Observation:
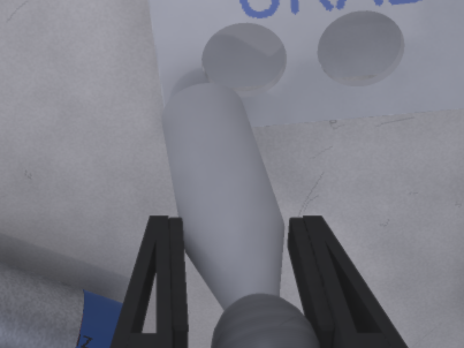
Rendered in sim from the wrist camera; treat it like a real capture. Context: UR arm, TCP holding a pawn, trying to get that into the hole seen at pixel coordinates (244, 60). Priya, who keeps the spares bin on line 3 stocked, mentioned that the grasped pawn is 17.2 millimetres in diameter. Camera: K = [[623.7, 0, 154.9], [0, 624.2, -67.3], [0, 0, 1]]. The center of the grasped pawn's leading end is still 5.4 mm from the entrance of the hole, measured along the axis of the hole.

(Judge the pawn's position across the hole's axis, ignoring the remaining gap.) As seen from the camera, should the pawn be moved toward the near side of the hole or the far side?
near

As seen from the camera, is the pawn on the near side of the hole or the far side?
far

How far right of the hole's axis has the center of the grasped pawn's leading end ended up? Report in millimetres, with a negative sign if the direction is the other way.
-10.0

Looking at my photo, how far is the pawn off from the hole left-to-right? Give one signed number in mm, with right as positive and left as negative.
-10.0 mm

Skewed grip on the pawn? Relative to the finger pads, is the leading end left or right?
left

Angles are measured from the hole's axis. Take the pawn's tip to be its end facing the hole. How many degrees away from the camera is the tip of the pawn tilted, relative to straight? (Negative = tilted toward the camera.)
-9.8°

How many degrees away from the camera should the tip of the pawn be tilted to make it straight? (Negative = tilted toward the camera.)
9.8°

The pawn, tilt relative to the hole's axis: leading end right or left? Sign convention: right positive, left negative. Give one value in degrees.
-7.4

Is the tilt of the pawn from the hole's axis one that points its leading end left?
yes

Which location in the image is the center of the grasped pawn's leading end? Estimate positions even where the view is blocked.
(202, 113)

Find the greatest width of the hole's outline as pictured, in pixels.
85 px

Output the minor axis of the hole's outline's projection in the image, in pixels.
74 px

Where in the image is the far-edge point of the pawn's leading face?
(205, 141)

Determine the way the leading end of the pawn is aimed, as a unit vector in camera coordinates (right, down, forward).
[-0.12, -0.46, 0.88]

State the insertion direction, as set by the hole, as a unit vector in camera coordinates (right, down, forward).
[0.03, -0.33, 0.94]

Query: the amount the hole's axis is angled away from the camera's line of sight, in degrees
31.1°

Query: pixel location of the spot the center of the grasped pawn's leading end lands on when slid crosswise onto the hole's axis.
(246, 74)

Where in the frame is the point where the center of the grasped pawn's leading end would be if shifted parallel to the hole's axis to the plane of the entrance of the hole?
(201, 98)

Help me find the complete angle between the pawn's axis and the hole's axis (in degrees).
12.3°
